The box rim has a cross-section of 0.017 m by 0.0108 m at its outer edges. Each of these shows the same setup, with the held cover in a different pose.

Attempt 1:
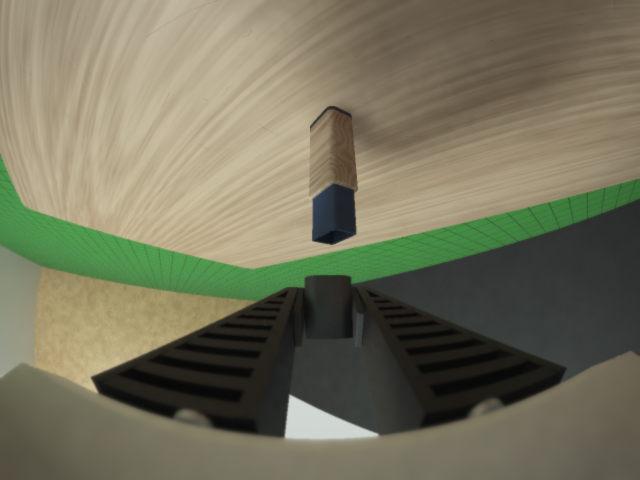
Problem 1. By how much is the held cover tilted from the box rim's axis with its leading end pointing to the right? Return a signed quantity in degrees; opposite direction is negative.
-1
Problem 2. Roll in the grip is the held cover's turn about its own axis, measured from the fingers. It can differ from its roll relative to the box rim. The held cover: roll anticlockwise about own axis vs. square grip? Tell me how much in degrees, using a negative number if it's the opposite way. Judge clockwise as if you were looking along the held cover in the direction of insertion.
-3
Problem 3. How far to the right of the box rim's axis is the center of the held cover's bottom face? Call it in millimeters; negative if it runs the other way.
-3.0
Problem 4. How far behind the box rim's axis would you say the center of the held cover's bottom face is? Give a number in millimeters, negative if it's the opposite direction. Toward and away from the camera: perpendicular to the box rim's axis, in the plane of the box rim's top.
+4.1
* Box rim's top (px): (333, 237)
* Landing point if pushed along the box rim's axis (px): (326, 241)

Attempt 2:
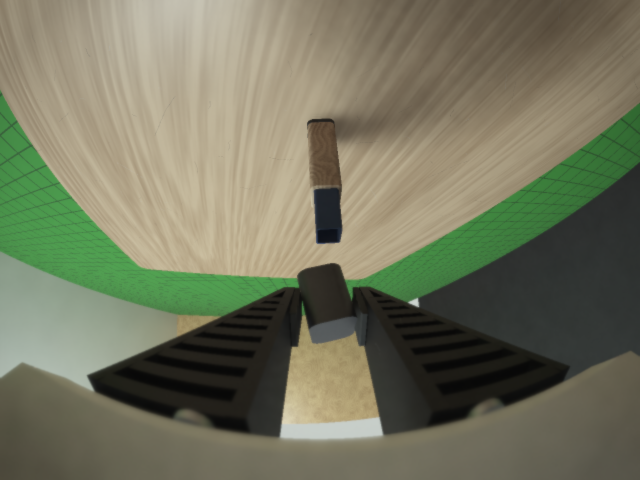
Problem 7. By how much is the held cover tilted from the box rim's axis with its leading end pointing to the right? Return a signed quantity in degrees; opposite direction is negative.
-11
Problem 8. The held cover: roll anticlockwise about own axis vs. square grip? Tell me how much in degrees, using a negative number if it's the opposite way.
+3
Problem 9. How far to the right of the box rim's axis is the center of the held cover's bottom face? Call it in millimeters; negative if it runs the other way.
-4.8
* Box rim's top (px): (328, 236)
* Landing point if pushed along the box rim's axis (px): (317, 237)

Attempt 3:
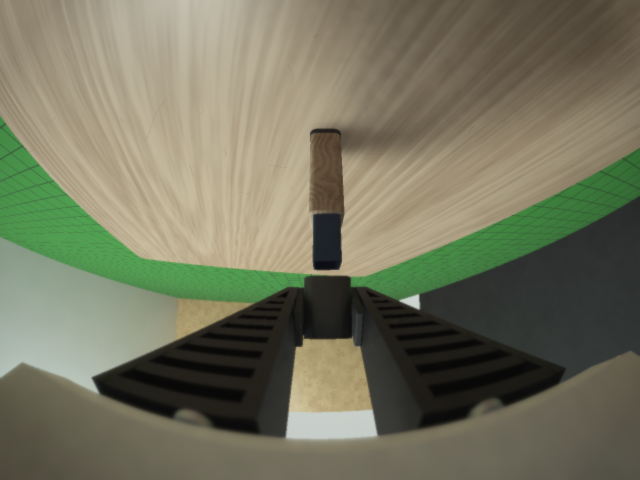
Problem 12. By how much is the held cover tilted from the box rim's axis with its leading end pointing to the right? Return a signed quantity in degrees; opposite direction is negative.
0
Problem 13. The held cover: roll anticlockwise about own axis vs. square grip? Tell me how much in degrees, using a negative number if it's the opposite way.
0
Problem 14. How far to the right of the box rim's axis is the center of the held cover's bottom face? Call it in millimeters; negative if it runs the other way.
0.0
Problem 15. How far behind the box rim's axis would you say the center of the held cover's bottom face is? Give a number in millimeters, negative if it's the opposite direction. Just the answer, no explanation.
0.0
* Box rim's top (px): (326, 265)
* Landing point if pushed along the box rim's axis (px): (326, 265)

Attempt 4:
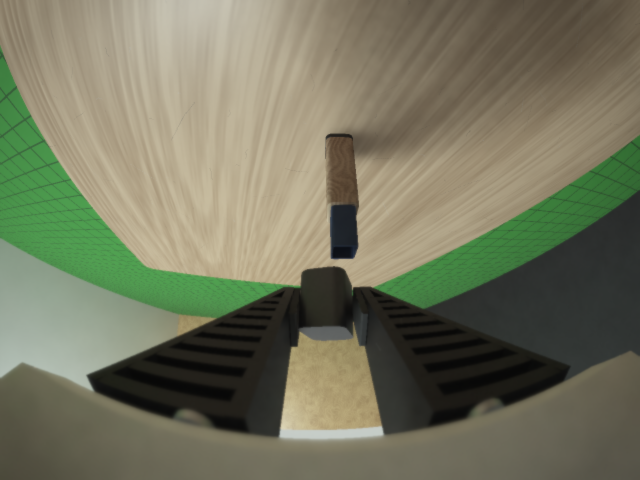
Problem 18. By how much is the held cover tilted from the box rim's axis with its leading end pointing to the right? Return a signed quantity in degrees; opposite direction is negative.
+1
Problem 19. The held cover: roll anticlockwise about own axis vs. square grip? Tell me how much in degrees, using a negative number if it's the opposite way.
+16
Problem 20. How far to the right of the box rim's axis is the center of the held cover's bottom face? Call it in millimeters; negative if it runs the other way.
-6.8
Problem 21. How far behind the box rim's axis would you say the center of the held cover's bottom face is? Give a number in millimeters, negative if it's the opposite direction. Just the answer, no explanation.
-4.5
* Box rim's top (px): (343, 252)
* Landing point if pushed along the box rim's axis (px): (327, 249)

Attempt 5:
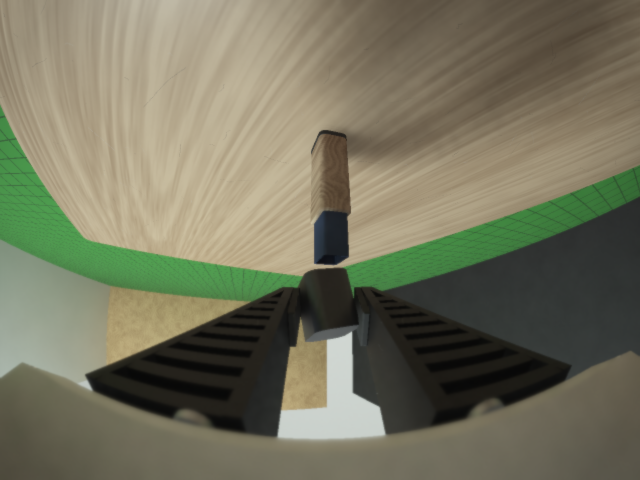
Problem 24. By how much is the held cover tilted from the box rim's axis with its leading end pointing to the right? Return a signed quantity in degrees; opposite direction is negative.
-11
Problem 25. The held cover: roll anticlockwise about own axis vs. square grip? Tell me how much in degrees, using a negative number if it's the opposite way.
-15
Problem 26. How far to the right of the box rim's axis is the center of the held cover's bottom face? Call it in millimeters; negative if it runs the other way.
-4.2
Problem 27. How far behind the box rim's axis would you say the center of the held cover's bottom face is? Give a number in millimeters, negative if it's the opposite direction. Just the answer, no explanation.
-3.9
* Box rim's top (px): (330, 260)
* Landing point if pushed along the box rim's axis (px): (320, 258)
